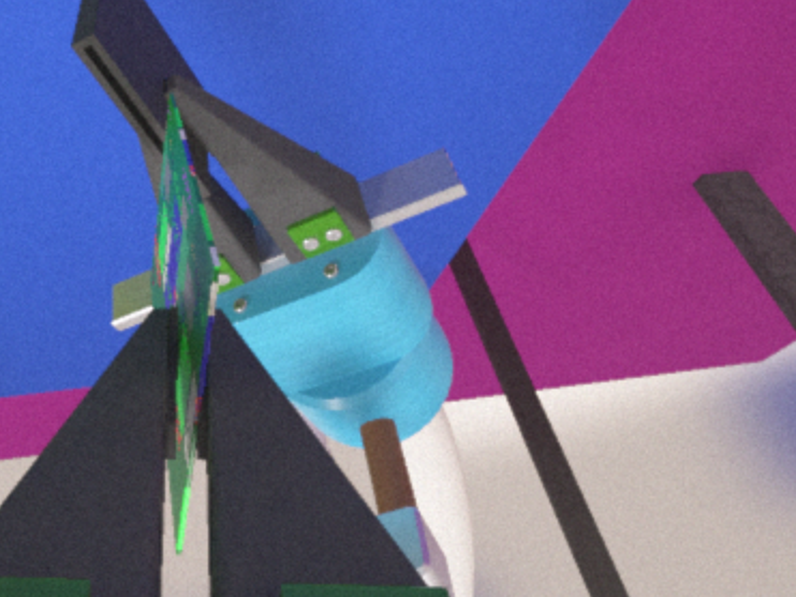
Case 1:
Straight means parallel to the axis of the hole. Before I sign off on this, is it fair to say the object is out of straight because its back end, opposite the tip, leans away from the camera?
No
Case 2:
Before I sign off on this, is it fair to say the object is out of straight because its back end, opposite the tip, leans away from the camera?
No
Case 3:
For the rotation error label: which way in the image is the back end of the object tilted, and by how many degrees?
Right, 4°
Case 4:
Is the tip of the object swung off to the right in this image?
No.
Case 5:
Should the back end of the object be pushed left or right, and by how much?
Left, 4°
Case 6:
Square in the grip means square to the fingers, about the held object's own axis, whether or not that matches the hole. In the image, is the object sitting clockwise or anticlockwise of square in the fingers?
clockwise
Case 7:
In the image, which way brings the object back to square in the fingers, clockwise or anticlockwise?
anticlockwise
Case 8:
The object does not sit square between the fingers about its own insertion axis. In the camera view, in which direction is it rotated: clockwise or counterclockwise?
Clockwise
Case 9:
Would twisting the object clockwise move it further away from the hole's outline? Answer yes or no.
Yes
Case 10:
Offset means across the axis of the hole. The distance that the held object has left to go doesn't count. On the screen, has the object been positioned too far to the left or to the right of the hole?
It has been positioned too far to the right.
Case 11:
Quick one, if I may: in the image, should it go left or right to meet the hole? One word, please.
left
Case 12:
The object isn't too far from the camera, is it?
Yes, it is.
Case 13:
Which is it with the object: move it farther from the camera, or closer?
Move it closer to the camera, 11.7 mm.
